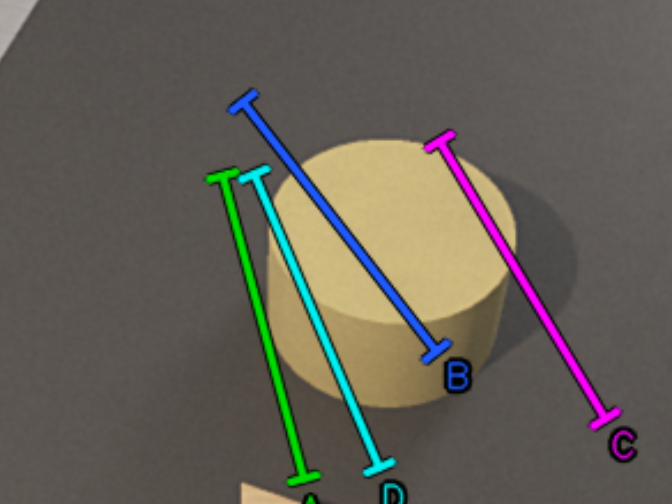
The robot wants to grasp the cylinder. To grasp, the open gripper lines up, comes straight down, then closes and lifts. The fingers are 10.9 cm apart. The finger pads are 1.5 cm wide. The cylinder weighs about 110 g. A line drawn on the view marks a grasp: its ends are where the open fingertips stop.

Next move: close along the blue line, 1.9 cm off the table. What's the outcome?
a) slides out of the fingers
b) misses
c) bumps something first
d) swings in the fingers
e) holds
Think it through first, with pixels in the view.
Open fingertips: [243, 102] and [436, 351]
Way in: a finger hits the cylinder at [468, 298].
Answer: c
